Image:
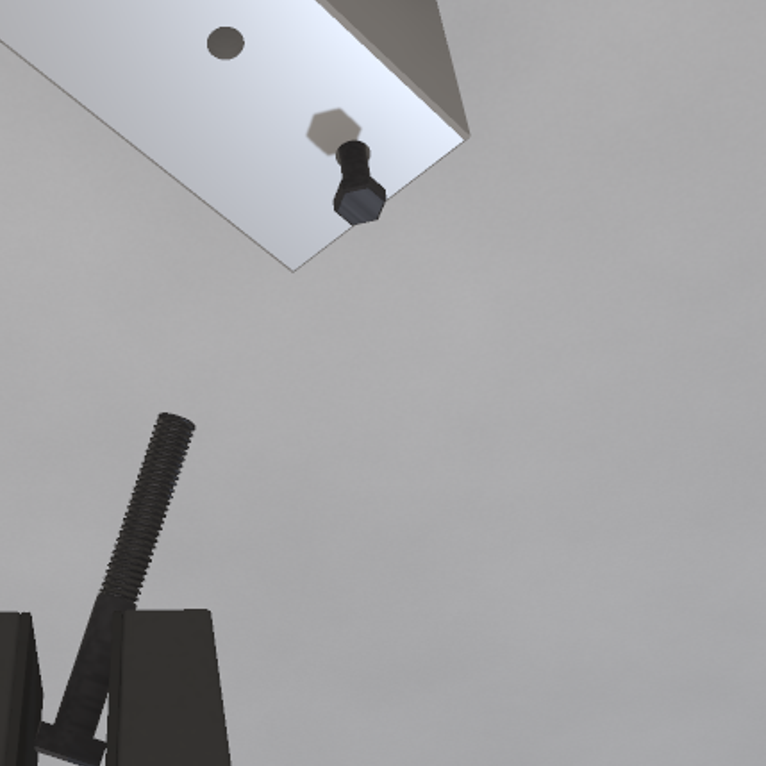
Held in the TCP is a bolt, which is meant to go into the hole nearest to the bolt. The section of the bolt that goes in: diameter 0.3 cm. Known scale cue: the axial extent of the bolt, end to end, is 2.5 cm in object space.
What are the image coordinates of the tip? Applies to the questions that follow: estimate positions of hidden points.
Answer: [177, 419]
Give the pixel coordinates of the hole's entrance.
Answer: [225, 43]
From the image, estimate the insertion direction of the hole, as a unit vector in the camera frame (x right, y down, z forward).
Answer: [-0.01, -0.70, 0.72]
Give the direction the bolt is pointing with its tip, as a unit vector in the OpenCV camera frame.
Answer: [0.30, -0.92, 0.26]
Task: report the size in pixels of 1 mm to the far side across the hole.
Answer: 9.0
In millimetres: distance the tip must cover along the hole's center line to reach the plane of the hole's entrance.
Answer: 51.7 mm
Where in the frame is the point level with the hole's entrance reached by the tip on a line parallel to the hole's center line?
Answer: [180, 49]
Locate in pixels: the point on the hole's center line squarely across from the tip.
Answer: [239, 413]
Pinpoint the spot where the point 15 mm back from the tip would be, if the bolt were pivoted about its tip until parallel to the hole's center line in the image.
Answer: [176, 582]
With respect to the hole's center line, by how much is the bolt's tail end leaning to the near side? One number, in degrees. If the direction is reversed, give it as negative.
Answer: -30
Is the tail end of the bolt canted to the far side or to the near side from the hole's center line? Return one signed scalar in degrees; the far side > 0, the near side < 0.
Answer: +30
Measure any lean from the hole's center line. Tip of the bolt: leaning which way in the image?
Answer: Right
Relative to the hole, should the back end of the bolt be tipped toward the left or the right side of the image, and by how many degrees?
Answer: Toward the right side, 18 degrees
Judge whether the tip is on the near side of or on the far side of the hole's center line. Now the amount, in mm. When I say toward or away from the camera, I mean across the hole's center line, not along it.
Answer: Far side, 0.6 mm
